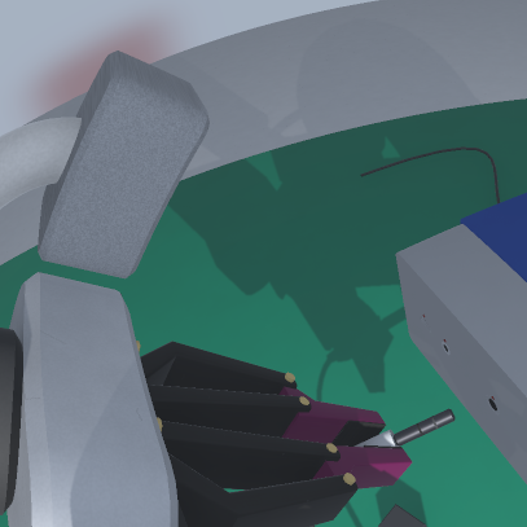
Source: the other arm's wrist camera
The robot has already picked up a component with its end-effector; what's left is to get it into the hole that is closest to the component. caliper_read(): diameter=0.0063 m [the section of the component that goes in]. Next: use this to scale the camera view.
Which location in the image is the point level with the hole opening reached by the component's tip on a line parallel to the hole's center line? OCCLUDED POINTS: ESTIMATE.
(491, 391)
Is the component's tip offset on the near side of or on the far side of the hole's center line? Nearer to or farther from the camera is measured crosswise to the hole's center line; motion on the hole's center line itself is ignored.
Near side
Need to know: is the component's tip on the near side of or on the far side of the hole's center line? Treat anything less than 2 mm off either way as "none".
Near side
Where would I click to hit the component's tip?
(453, 413)
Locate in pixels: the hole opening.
(493, 404)
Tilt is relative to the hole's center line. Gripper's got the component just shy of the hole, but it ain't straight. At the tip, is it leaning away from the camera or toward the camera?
Toward
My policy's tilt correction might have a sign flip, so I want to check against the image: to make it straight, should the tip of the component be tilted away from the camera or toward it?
The tip should be tilted away from the camera.
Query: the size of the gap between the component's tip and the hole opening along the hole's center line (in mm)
21.6 mm
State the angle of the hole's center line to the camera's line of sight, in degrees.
72°
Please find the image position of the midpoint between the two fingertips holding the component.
(384, 447)
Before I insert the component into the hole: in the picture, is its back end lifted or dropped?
Lifted
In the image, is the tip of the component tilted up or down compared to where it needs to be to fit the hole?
down
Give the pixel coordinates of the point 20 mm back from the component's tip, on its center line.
(414, 431)
